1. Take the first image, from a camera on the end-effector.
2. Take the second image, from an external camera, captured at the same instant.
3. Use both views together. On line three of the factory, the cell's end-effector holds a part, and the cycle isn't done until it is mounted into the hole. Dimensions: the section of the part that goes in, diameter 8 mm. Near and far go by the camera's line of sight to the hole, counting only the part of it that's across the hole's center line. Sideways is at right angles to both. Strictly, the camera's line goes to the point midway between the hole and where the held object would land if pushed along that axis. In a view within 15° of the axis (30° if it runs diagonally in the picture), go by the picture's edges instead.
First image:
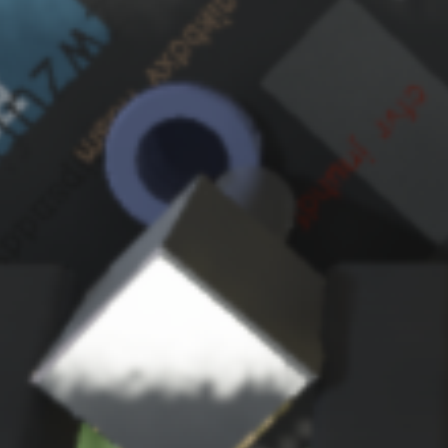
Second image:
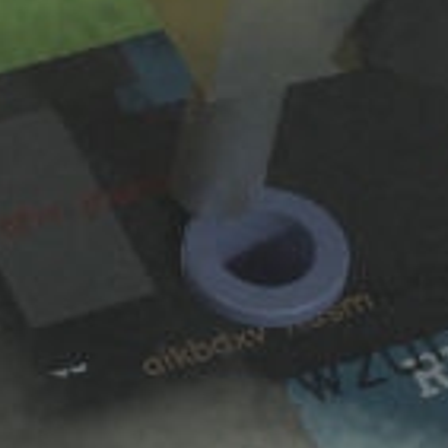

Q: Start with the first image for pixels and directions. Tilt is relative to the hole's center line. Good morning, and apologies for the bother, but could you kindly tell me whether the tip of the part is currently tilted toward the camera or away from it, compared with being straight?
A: Toward

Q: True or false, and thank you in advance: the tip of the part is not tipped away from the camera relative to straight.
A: True

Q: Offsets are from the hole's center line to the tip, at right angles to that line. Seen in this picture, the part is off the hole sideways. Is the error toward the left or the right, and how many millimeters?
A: Toward the right, 7 mm
